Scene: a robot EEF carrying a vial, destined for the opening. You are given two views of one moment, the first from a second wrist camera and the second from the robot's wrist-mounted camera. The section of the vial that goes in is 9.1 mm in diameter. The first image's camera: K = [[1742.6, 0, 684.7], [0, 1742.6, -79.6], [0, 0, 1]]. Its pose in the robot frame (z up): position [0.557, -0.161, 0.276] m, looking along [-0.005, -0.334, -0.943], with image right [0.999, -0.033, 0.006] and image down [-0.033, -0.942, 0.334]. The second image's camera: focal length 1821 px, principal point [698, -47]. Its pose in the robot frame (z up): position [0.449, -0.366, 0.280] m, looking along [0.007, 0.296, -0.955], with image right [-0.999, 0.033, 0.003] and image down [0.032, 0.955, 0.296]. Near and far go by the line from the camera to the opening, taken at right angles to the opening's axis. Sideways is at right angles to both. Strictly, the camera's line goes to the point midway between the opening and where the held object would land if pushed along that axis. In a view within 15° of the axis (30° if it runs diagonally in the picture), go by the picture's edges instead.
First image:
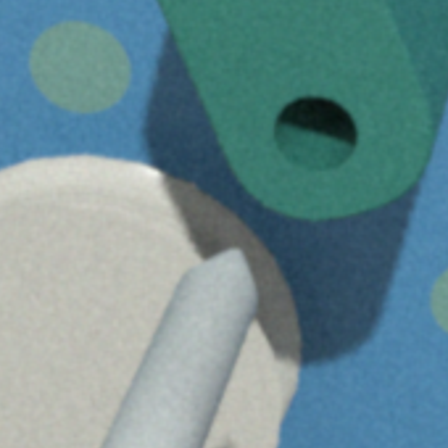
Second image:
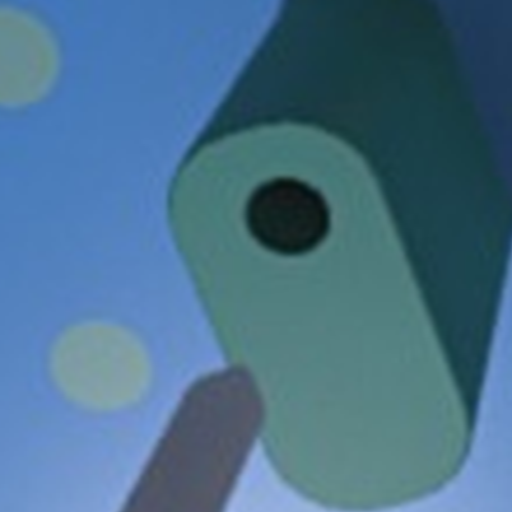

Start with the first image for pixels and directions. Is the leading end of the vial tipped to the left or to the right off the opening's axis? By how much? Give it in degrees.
left, 1°
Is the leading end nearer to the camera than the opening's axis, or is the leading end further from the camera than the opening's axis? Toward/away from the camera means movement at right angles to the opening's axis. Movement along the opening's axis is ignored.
nearer
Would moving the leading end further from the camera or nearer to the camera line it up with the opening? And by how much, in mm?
further, 0.9 mm
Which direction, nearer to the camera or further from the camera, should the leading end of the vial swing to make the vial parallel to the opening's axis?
further
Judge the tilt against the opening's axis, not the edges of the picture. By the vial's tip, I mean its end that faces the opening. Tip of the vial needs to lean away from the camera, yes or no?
Yes
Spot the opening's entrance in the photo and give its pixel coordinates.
[315, 133]
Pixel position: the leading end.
[234, 257]
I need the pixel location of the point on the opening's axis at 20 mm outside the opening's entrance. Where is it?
[284, 206]
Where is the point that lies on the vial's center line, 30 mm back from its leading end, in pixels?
[164, 421]
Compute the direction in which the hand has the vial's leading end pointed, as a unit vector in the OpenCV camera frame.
[-0.01, -0.36, 0.93]
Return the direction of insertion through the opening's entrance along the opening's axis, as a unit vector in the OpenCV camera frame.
[-0.01, -0.33, 0.94]
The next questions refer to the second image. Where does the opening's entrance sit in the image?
[287, 216]
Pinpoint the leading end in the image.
[241, 373]
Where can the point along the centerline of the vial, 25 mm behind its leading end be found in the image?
[180, 496]
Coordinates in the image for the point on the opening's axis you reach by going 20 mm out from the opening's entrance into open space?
[252, 289]
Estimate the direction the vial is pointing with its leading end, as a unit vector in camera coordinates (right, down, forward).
[0.00, -0.26, 0.96]
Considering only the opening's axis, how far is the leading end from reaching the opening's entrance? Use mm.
35.9 mm
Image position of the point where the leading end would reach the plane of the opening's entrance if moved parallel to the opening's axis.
[306, 231]
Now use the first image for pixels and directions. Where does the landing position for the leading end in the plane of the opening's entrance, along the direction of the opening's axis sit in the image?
[297, 119]
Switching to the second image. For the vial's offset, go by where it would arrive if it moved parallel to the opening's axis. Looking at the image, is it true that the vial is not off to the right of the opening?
No
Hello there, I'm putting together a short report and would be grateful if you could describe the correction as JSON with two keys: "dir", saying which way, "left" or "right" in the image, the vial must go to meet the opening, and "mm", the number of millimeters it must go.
{"dir": "left", "mm": 3.0}
